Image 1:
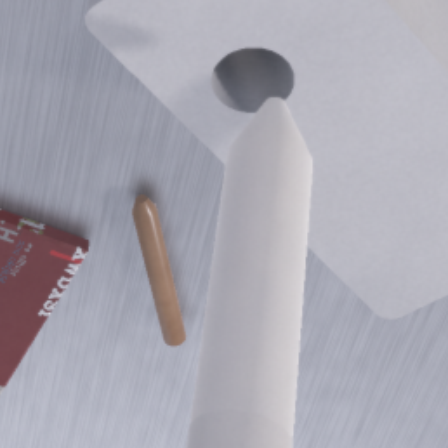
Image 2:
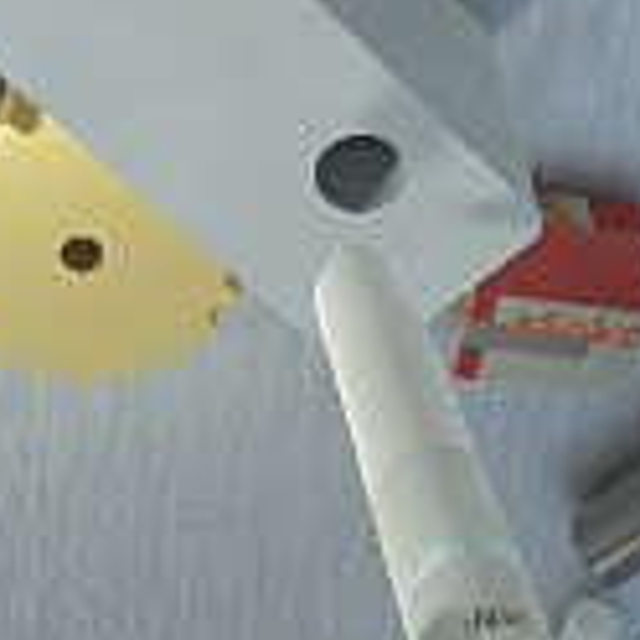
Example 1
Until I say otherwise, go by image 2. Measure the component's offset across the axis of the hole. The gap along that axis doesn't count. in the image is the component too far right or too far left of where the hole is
too far left
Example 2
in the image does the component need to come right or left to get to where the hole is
right
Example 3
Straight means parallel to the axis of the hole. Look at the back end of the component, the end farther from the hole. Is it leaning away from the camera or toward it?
Toward it
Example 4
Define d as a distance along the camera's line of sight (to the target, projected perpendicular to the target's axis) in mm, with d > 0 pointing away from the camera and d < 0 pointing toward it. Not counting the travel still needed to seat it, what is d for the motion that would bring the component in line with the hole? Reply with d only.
-4
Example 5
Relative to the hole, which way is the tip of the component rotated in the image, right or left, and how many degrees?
Left, 7 degrees
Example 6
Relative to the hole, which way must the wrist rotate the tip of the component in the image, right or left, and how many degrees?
Right, 7 degrees
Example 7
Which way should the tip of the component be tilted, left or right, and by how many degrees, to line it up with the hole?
Right, 7 degrees
